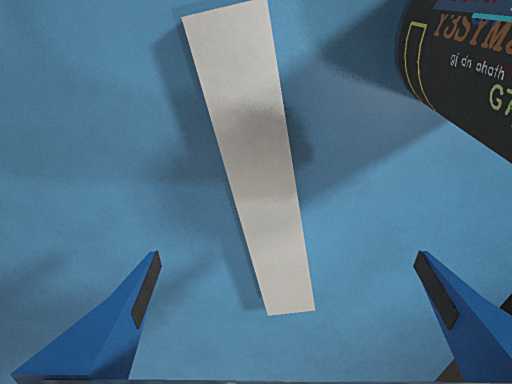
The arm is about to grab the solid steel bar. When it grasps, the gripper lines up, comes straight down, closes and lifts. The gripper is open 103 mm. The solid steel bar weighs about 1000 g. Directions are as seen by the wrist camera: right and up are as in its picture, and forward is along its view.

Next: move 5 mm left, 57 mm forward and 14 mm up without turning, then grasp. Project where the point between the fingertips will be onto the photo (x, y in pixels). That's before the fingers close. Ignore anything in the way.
[269, 213]

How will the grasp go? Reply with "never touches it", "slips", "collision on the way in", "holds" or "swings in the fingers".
never touches it

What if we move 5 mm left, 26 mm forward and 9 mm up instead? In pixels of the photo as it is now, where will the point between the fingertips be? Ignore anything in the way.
[272, 228]

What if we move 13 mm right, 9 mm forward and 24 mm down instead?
[314, 308]

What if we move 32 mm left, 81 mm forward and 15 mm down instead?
[226, 255]
